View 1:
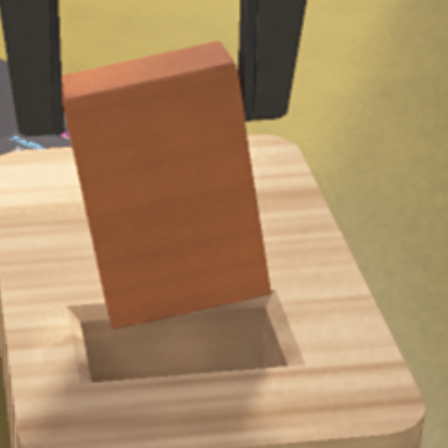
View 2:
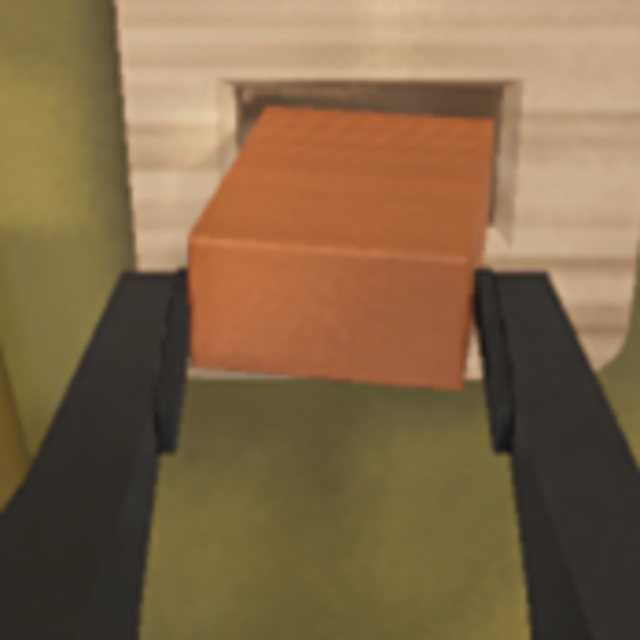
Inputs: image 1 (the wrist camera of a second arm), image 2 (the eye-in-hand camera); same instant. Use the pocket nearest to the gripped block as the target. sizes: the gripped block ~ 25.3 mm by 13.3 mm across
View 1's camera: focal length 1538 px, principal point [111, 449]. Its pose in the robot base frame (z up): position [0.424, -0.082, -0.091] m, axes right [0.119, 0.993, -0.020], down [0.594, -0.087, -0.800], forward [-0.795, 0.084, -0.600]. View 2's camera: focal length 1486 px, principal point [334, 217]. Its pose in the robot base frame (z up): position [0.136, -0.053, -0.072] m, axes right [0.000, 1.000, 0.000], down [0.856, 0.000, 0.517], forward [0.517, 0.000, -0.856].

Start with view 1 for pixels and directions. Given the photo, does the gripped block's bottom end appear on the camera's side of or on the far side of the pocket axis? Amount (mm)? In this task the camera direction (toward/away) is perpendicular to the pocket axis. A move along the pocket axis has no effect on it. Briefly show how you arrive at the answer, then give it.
View 1: leading end at [185, 296], pocket at [182, 334]
View 2: leading end at [378, 168], pocket at [368, 167]
Let g be the gap along the axis, d the offset away from view 1's camera, and s the offset to the right in view 1
s ≈ 0.5 mm
In view 1 it looks 6.0 mm out along the axis: 0.84 g + 0.54 d = 6.0
In view 2 it looks 0.2 mm out along the axis: 0.49 g - 0.85 d + 0.18 s = 0.2
Solving: g = 5.3 mm, d = 2.9 mm
Final answer: 2.9 mm to the far side

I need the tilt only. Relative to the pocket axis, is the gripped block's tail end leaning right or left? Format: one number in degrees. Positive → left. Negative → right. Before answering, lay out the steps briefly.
Leading end at [185, 296]
30 mm back along its center line: [152, 115]
If it were straight, that would be at [187, 120]
The difference has a component of 35.8 px left
At about 6.79 px/mm, that's 35.8 / 6.79 = 5.3 mm
Its tail end leans asin(5.3 / 30) = 10° that way, so its leading end points right
Final answer: 10

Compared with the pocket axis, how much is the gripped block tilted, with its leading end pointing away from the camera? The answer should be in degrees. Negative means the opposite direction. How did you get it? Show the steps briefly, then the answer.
If it were straight, the gripped block would be seen about 59° from end-on
It's seen about 66° from end-on
Its tail end leans 66 - 59 = 7° away from the camera, so its leading end points towards the camera
Final answer: -7

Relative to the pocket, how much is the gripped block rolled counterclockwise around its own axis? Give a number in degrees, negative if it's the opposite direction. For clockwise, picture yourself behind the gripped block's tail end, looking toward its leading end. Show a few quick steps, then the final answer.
Across its leading end, its midline runs from [110, 313] to [261, 279]
Matched to the pocket, that would run from [110, 313] to [261, 279]
So it's rolled about 0°
Final answer: 0
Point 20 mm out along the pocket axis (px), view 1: [183, 222]
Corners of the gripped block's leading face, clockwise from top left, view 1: [106, 297], [254, 265], [269, 295], [114, 329]
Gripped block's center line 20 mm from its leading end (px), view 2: [352, 239]
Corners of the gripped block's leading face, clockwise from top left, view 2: [271, 109], [490, 122], [484, 227], [272, 211]
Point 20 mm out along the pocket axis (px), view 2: [371, 260]
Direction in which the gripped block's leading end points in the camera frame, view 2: [0.16, -0.39, 0.91]
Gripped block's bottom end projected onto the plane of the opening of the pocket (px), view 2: [377, 146]
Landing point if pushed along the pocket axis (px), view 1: [185, 324]

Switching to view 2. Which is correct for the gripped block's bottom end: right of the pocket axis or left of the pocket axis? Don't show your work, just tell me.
Right

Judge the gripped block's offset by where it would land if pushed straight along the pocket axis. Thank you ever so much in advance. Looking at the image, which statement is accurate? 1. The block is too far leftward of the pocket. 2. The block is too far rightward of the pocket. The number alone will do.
2

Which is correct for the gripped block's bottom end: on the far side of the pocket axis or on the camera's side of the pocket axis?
Camera's side
